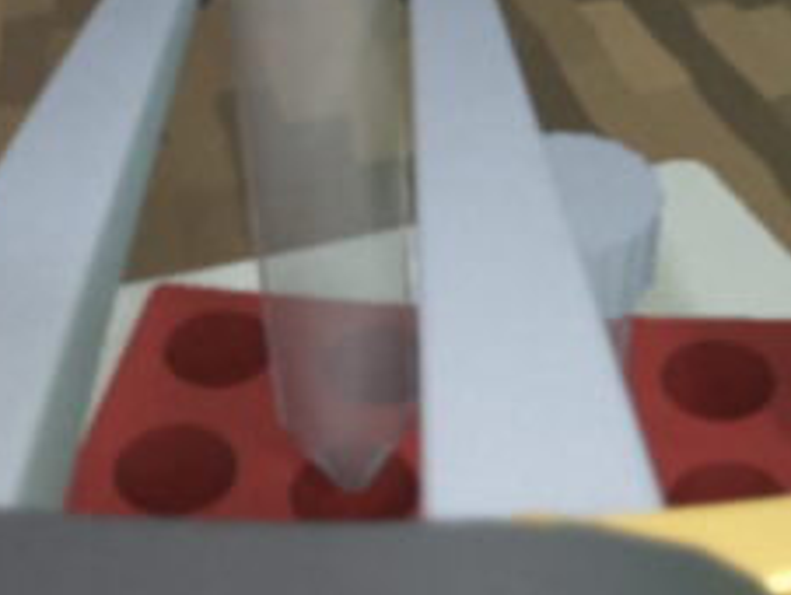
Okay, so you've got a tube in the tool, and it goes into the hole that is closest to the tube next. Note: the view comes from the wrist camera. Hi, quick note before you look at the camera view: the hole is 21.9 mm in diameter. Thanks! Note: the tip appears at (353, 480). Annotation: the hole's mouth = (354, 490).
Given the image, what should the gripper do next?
It's lined up and straight, so push it straight in.
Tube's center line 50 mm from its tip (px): (333, 259)
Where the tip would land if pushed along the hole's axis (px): (354, 490)
